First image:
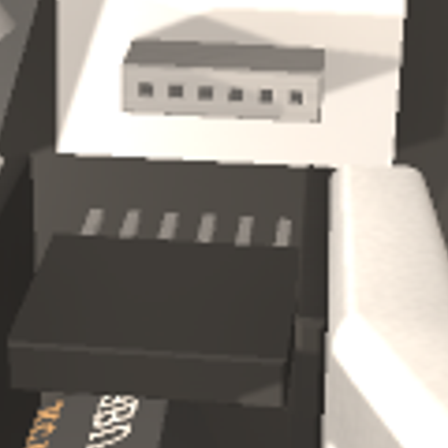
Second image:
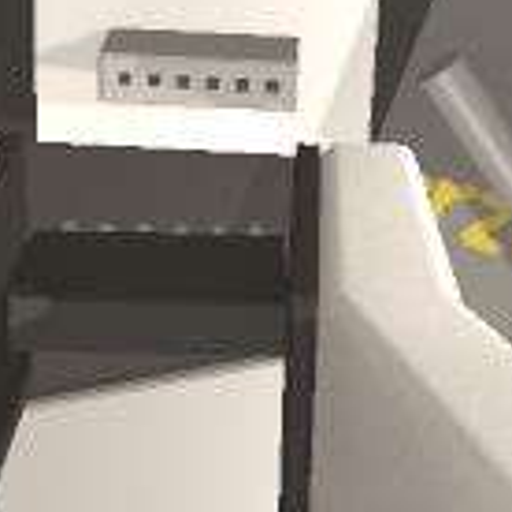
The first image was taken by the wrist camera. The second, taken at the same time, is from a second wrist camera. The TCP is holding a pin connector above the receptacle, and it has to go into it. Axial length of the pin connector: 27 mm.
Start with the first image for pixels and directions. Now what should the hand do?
Tilt the pin connector's back end 6.5° nearer to the camera, pivoting on its leading end. Move the pin connector 1.0 mm further from the camera. Then push it straight in.
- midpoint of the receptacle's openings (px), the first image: x=221, y=94
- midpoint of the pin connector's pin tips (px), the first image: x=190, y=219
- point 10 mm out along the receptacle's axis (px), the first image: x=215, y=120
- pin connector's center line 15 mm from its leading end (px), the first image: x=167, y=300
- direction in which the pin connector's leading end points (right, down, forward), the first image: [0.11, -0.50, 0.86]
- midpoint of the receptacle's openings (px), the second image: x=197, y=83
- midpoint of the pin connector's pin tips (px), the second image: x=162, y=230
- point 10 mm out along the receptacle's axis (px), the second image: x=190, y=109
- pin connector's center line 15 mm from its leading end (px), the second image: x=154, y=280
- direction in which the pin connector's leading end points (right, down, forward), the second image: [0.02, -0.31, 0.95]
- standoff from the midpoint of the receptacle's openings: 42.6 mm
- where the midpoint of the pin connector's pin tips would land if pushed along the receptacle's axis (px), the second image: x=197, y=91
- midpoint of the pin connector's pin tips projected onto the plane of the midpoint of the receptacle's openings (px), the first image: x=221, y=85
